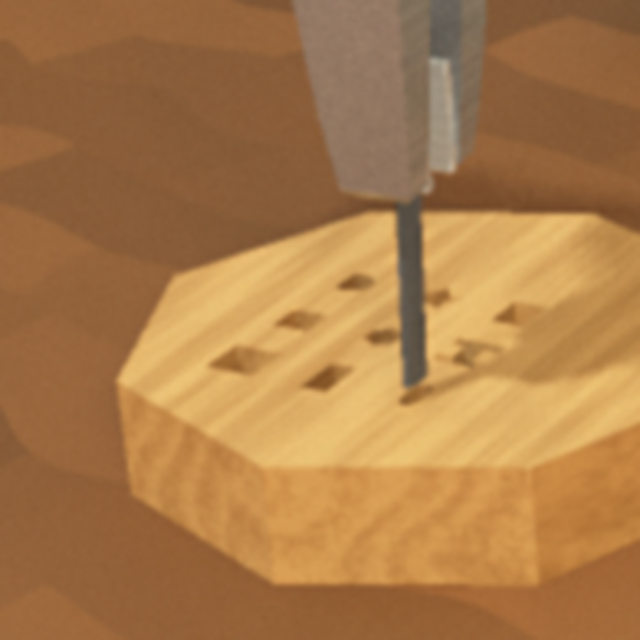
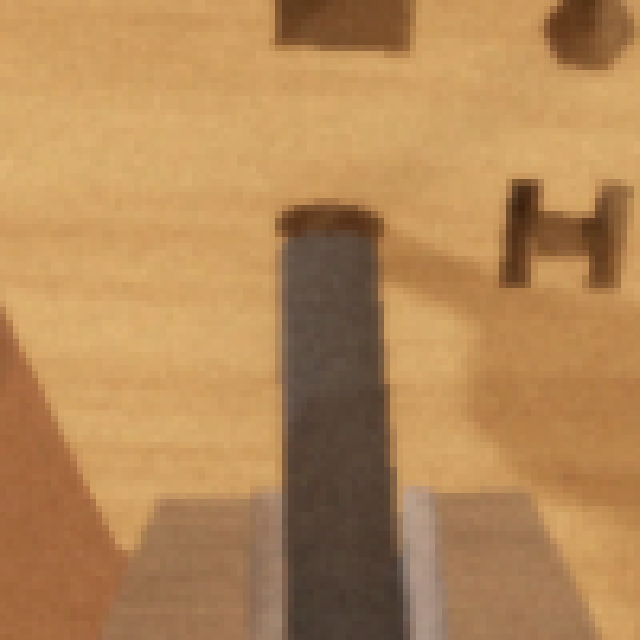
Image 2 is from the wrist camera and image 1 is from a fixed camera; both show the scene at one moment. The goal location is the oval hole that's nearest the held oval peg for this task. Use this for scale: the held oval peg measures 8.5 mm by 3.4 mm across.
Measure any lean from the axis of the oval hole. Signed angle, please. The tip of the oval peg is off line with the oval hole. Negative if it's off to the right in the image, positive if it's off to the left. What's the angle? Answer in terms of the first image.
2.1°

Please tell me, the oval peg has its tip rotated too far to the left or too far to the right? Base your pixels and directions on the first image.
Too far to the left.

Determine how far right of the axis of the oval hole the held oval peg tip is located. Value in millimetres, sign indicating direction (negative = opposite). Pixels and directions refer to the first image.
0
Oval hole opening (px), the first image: (415, 395)
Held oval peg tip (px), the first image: (415, 379)
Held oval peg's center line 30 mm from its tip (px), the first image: (409, 237)
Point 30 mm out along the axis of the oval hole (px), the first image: (404, 253)
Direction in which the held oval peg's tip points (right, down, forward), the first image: [-0.06, 0.89, 0.46]
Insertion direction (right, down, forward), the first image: [-0.02, 0.89, 0.46]
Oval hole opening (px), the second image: (330, 226)
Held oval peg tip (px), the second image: (328, 249)
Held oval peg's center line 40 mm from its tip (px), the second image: (341, 542)
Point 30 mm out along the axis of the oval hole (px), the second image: (336, 419)
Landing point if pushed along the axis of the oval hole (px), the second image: (327, 228)
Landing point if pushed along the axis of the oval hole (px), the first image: (416, 395)

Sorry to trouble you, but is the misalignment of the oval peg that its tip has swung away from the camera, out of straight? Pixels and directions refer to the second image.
No

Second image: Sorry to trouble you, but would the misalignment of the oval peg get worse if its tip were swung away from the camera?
No
